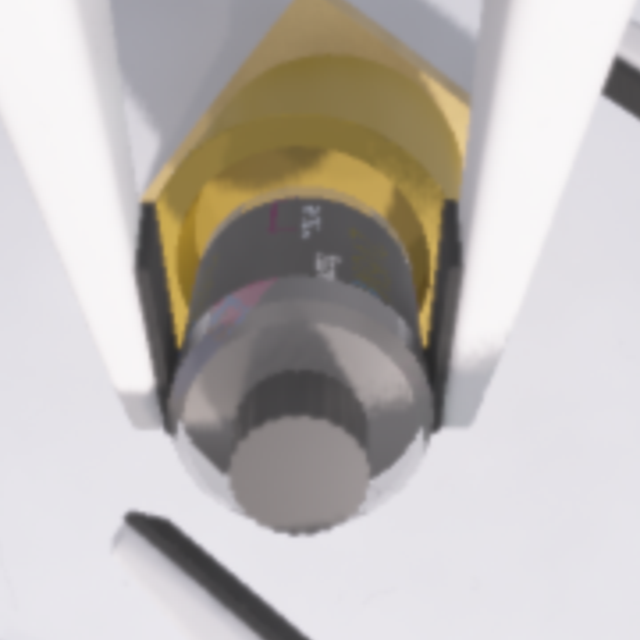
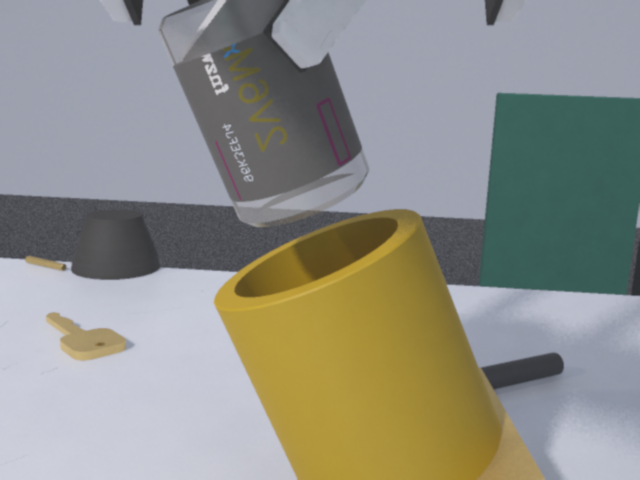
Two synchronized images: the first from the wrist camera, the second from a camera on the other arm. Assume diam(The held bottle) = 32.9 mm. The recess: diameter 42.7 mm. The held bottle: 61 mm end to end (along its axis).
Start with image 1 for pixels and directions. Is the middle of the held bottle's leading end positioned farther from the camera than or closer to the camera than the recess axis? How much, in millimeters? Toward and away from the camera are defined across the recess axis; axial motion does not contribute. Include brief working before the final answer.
Image 1: leading end at (304, 279), recess at (302, 267)
Image 2: leading end at (306, 199), recess at (315, 255)
Let g be the gap along the axis, d the offset away from image 1's camera, and s the offset to the right in image 1
s ≈ 1.0 mm
In image 1 it looks 1.8 mm out along the axis: 0.35 g + 0.94 d - 0.01 s = 1.8
In image 2 it looks 13.0 mm out along the axis: 0.97 g - 0.06 d - 0.23 s = 13.0
Solving: g = 13.4 mm, d = -3.1 mm
Answer: closer, 3.1 mm
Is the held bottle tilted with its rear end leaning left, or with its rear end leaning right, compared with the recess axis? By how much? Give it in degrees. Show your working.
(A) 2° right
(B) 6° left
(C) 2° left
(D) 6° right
Leading end at (304, 279)
50 mm back along its center line: (300, 432)
If it were straight, that would be at (260, 420)
The difference has a component of 42.4 px right
At about 8.22 px/mm, that's 42.4 / 8.22 = 5.2 mm
Its rear end leans asin(5.2 / 50) = 6° that way, so its leading end points left
Answer: D
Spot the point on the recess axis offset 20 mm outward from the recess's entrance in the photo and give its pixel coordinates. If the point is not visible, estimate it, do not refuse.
(287, 310)
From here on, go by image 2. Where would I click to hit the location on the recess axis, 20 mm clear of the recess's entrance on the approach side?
(282, 179)
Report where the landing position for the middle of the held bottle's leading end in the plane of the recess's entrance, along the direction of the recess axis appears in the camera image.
(328, 249)
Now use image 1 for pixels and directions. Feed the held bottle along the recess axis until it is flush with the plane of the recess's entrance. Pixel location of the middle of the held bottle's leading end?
(313, 252)
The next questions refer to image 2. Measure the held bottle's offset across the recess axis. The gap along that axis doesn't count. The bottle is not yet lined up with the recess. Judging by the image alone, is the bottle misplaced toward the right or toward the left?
Toward the right
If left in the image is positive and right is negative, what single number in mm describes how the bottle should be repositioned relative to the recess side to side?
+3.3 mm
